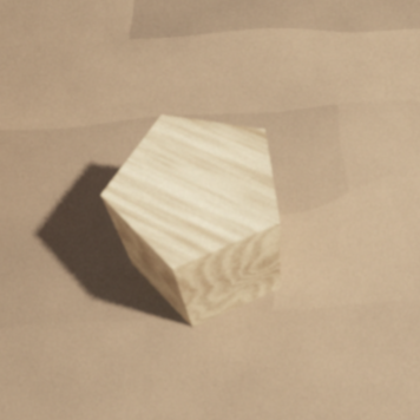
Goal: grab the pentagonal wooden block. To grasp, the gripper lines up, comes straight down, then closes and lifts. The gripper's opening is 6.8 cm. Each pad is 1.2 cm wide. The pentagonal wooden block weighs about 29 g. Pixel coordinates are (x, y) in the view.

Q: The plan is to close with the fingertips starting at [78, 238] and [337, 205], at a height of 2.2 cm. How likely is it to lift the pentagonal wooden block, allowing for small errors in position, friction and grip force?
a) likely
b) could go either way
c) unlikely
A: a
